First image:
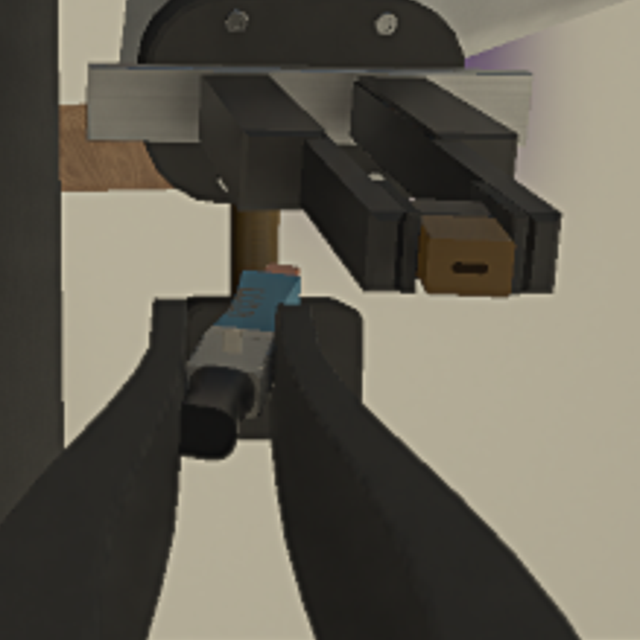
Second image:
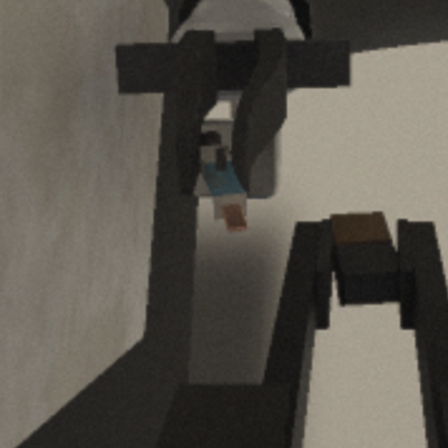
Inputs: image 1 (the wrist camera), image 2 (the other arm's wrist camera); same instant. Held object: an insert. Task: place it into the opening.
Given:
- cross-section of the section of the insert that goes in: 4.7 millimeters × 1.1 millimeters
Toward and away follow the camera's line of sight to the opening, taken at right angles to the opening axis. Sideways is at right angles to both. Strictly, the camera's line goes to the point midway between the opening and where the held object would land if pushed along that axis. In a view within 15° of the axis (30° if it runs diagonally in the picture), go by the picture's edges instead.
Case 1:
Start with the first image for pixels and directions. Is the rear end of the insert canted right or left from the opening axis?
Left
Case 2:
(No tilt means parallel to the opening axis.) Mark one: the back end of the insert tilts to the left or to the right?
left
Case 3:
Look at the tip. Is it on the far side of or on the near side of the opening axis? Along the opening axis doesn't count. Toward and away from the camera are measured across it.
Near side
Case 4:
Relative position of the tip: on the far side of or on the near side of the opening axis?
Near side
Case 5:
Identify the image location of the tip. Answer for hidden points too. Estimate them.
[283, 268]
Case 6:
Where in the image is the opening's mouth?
[469, 268]
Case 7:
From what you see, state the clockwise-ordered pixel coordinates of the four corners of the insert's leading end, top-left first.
[267, 262], [300, 266], [300, 273], [267, 270]
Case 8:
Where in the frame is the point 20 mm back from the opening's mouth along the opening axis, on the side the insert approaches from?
[498, 313]
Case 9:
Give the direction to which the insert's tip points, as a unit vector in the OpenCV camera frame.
[0.27, -0.23, 0.94]
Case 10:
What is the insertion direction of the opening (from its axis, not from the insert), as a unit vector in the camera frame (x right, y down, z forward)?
[0.07, -0.24, 0.97]
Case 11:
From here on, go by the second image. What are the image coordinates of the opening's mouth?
[357, 230]
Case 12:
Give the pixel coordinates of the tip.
[237, 229]
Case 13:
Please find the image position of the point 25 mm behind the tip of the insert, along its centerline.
[223, 185]
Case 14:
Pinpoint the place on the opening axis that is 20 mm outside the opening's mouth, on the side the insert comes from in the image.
[348, 193]
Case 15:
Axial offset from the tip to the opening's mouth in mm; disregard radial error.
3.0 mm
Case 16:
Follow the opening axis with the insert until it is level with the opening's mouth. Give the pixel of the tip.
[237, 235]
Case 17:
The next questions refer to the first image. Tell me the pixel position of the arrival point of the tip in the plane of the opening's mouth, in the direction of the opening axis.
[282, 262]
